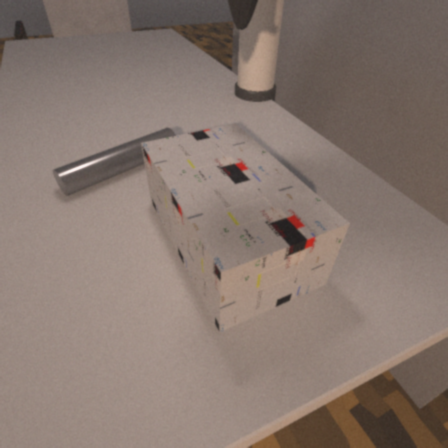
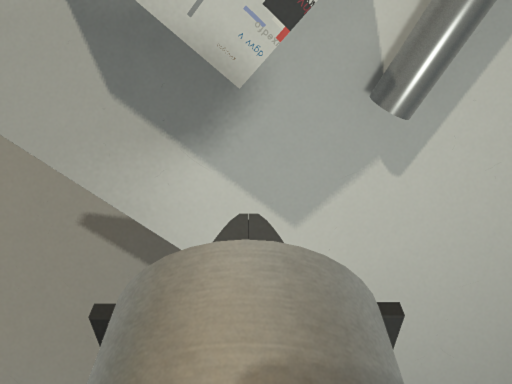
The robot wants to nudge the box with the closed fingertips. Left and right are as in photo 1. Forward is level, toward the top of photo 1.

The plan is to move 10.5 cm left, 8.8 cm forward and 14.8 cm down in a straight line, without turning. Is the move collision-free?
Yes
